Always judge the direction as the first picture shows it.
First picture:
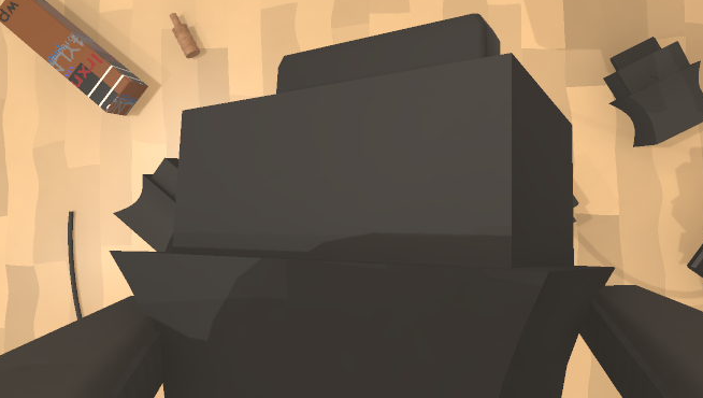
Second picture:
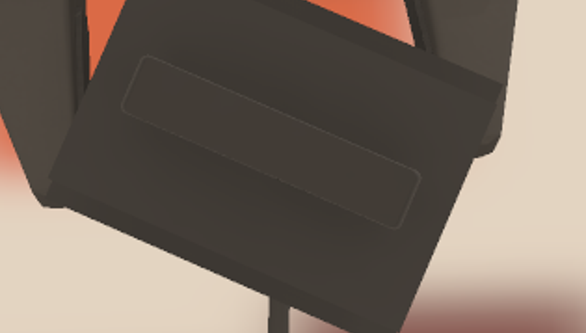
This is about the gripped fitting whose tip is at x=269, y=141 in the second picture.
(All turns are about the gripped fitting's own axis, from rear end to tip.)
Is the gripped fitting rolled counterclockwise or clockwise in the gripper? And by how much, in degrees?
Counterclockwise, 30 degrees
